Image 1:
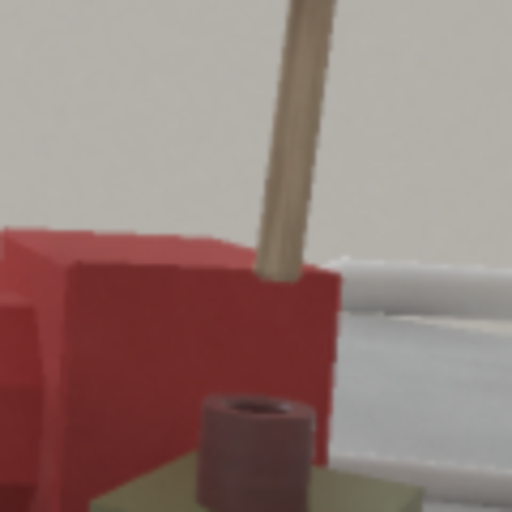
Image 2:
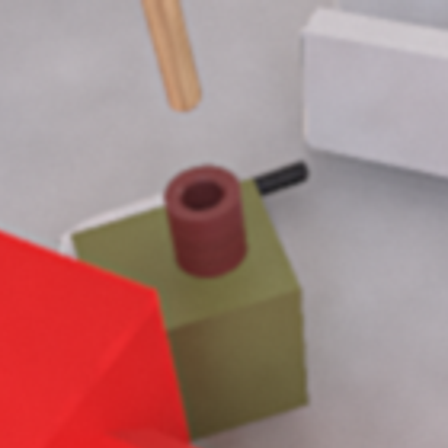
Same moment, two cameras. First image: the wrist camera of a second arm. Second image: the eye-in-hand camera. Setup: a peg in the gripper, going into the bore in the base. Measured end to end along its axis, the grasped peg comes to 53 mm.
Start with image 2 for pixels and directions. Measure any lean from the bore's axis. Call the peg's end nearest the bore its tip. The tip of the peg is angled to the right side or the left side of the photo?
It is angled to the right side.
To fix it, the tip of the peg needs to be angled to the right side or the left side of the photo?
It needs to be angled to the left side.
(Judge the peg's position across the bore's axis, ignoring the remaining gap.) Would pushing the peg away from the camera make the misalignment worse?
Yes
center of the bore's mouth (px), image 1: [258, 405]
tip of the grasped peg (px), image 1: [276, 280]
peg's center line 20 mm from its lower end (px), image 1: [299, 99]
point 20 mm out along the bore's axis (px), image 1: [272, 226]
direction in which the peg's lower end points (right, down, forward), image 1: [-0.13, 0.99, -0.01]
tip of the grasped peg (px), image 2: [186, 104]
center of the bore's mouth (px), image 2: [201, 192]
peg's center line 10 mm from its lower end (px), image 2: [169, 35]
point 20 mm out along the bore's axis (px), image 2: [182, 67]
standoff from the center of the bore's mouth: 14.1 mm
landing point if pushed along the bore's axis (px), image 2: [200, 189]
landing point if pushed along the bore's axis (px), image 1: [266, 407]
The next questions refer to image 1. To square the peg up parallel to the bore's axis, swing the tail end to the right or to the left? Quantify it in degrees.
3° left
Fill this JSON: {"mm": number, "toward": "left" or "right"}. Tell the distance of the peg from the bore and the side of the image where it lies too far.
{"mm": 0.8, "toward": "right"}
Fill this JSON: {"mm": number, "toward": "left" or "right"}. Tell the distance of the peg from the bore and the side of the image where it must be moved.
{"mm": 0.8, "toward": "left"}
